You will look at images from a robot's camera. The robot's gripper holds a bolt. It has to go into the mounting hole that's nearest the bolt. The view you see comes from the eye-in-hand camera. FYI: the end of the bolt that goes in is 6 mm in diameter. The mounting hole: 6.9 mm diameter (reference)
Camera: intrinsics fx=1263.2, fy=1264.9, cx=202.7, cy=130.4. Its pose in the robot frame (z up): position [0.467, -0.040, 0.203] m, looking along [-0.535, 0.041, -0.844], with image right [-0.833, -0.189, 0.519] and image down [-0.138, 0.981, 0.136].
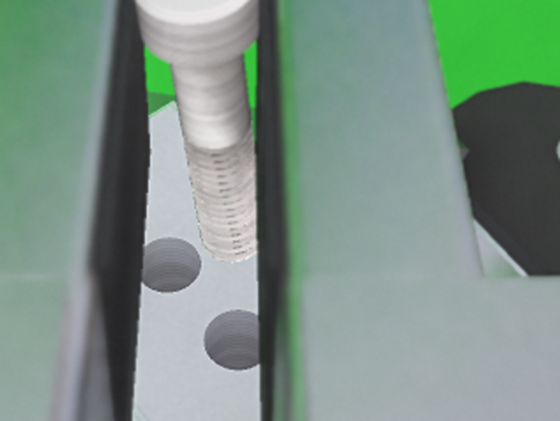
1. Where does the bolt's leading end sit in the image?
(232, 236)
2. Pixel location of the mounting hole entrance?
(238, 339)
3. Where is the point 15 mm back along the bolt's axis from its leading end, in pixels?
(217, 133)
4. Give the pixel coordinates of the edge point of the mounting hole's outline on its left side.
(203, 340)
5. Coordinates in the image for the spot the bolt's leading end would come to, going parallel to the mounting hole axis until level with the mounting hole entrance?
(234, 316)
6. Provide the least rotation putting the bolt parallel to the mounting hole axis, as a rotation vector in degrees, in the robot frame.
[-1, -3, -3]
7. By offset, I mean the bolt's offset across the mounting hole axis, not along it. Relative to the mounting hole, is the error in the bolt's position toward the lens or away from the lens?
Away from the lens
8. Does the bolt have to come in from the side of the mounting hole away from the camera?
Yes
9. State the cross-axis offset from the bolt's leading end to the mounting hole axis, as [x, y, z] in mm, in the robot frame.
[0.4, 1.8, 1.8]
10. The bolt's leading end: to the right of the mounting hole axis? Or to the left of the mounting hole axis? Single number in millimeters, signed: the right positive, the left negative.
-0.3
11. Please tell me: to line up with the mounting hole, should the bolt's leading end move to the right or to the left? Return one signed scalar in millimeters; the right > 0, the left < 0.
0.3
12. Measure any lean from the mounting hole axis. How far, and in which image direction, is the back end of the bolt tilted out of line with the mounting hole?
4° to the left
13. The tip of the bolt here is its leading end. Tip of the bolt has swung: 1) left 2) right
2
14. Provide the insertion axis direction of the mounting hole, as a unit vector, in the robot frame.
[-0.53, 0.65, -0.54]
